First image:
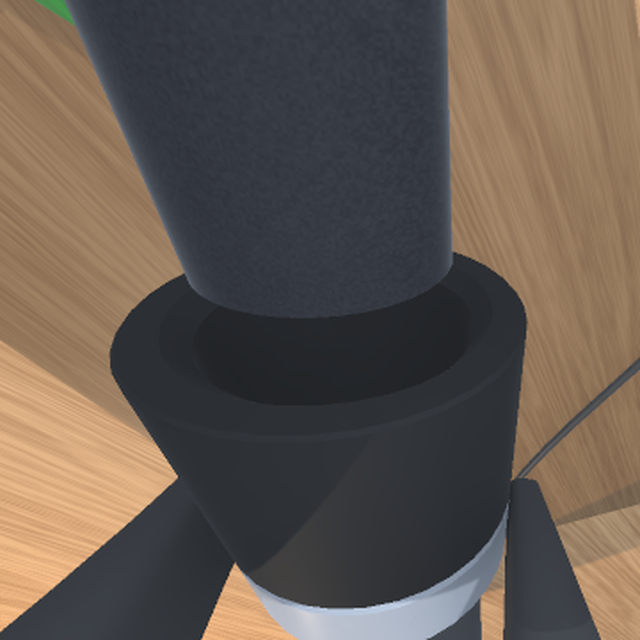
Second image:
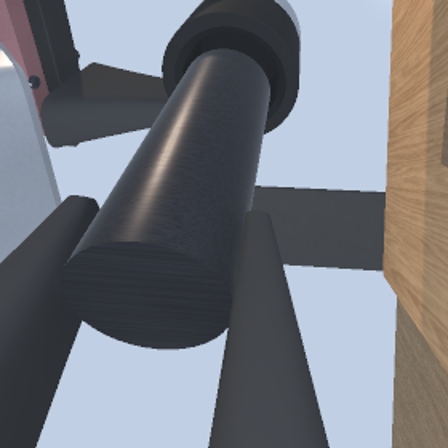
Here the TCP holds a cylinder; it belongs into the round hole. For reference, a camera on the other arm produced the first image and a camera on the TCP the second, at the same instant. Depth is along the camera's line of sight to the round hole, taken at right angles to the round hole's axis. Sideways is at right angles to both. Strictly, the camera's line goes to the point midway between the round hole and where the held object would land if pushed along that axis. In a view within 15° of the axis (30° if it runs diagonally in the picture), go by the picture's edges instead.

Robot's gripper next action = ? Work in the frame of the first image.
It's lined up and straight, so guide it straight in.
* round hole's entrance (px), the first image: (339, 306)
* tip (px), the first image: (328, 255)
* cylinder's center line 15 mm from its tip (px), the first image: (288, 65)
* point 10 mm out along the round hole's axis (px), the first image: (319, 209)
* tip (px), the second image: (227, 90)
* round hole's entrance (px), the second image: (230, 82)
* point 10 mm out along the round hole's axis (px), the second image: (224, 97)
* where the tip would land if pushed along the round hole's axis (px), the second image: (230, 82)
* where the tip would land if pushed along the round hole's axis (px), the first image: (339, 306)

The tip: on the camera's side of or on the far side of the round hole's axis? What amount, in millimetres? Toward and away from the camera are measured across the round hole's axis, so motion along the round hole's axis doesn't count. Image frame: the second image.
0.0 mm

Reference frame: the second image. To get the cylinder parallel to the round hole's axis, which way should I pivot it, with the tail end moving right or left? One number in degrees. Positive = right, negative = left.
0
